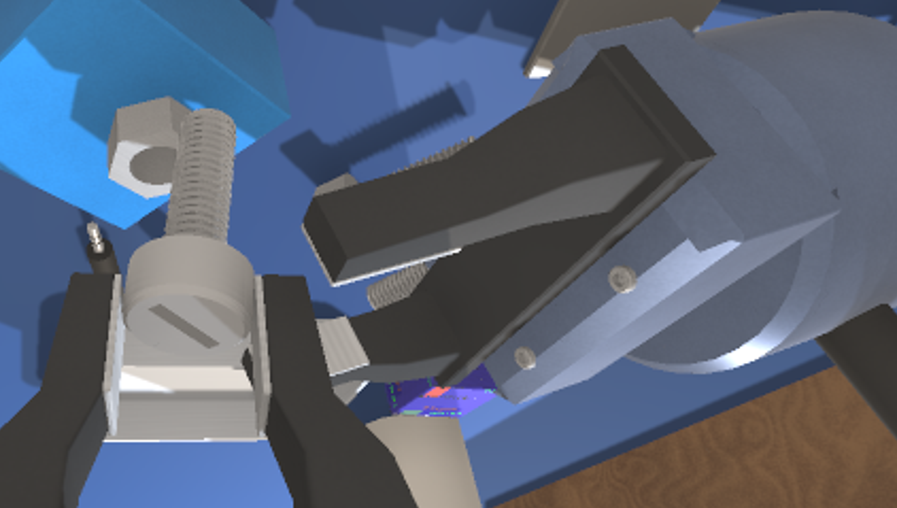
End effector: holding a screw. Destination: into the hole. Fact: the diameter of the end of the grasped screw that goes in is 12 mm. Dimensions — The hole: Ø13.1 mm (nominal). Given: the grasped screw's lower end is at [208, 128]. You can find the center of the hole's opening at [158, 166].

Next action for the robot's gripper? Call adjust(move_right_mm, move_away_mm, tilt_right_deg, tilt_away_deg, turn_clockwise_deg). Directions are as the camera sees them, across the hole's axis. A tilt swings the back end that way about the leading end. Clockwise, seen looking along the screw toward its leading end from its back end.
adjust(-11.4, 11.8, 10, 5, 0)
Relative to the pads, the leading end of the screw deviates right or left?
Right
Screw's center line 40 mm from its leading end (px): [189, 287]
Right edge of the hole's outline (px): [188, 163]
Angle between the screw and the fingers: 11 degrees
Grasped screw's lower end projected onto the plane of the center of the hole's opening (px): [208, 124]
